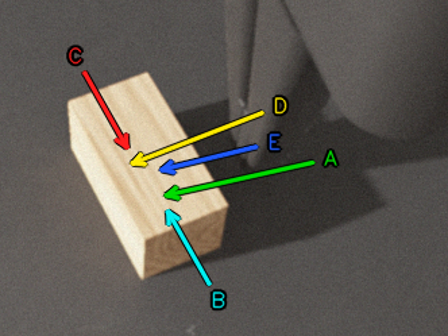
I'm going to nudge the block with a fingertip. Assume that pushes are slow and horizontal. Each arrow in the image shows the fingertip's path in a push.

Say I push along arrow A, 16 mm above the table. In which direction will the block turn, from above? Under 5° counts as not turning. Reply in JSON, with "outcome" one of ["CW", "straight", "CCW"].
{"outcome": "CW"}

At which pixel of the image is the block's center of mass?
[144, 175]

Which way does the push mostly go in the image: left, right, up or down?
left

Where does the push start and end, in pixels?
From [312, 162] to [166, 195]
